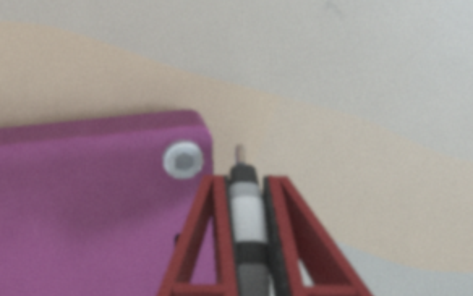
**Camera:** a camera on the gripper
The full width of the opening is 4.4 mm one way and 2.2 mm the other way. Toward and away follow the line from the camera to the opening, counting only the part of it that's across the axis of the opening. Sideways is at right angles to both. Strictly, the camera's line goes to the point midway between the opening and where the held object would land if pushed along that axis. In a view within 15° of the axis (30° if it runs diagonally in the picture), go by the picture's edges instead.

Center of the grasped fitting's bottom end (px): [239, 150]
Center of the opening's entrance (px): [180, 243]
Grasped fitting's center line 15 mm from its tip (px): [245, 222]
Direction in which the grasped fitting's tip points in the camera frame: [0.02, -0.71, 0.71]
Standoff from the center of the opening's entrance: 1.2 mm
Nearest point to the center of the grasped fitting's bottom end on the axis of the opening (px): [181, 247]
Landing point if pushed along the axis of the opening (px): [238, 148]
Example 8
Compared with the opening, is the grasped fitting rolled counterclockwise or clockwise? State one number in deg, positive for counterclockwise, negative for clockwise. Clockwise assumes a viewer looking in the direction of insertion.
-2
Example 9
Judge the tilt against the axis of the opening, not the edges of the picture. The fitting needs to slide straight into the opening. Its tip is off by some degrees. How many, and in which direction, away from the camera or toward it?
22 degrees, toward the camera.
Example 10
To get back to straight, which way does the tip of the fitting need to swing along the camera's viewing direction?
Away from the camera
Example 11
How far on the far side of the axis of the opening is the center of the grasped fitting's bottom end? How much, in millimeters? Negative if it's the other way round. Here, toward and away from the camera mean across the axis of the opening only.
-12.8
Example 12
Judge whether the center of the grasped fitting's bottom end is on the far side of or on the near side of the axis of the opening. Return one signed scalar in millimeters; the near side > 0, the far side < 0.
12.8
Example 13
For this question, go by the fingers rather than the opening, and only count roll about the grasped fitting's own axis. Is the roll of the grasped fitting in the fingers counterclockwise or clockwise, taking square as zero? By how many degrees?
0 degrees
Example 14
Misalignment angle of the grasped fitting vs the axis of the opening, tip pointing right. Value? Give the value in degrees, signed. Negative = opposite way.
17
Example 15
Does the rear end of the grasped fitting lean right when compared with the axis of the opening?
No
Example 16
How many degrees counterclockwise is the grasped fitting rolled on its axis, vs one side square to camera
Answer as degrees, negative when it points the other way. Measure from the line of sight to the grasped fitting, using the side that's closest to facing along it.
-7
